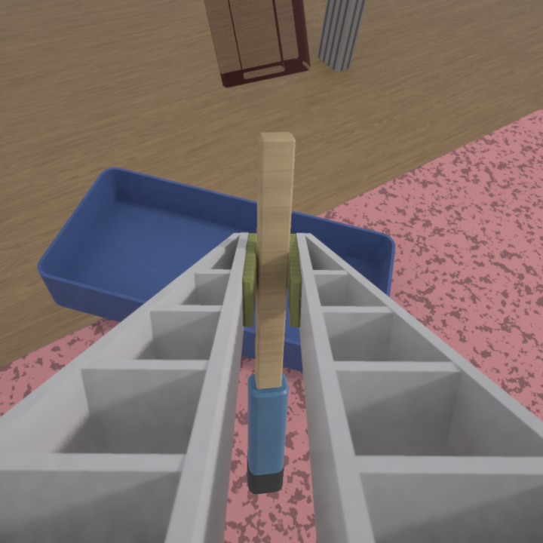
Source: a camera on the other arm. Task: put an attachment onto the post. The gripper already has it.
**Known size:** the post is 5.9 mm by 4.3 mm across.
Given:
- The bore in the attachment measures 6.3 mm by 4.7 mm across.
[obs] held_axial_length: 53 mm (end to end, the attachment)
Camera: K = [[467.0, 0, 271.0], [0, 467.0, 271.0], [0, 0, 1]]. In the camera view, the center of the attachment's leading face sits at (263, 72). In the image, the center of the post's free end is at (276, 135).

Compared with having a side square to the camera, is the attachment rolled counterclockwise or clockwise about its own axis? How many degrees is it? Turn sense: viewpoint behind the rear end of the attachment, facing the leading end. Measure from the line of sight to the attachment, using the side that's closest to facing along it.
counterclockwise, 5°
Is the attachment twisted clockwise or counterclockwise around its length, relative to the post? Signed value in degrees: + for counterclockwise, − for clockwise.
-2
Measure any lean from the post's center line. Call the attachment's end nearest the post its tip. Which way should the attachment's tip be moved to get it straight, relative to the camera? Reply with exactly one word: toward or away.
toward
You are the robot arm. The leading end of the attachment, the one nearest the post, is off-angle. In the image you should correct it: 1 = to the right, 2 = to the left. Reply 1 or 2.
2
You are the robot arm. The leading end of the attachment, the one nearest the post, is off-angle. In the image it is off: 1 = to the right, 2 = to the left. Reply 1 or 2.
1
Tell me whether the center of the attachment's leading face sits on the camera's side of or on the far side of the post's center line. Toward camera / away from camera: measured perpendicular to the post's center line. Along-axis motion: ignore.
camera's side
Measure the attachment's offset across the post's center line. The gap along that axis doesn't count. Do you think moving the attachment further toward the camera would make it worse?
Yes
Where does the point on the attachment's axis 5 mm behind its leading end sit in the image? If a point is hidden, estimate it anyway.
(257, 36)
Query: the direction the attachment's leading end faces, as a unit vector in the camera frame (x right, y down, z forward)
[0.17, 0.81, 0.56]
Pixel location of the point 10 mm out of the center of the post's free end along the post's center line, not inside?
(278, 71)
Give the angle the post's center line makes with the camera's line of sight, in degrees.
73°
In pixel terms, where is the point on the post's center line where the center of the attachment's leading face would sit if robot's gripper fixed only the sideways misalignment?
(279, 70)
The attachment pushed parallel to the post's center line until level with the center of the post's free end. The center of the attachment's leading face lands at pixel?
(262, 138)
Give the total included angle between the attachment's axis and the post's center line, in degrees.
12°
